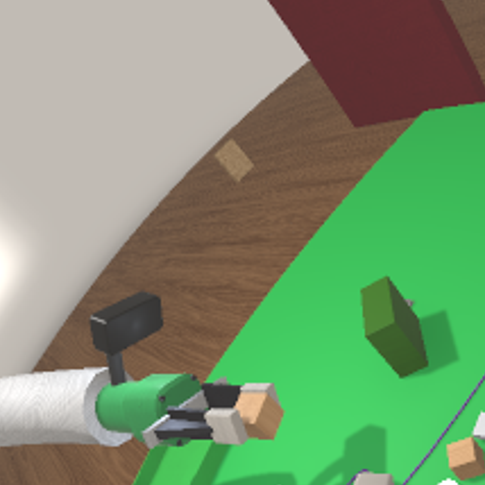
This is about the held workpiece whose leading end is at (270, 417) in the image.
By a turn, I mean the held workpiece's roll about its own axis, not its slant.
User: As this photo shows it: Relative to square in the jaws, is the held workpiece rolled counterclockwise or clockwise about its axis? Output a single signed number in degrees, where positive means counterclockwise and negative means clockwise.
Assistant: +31
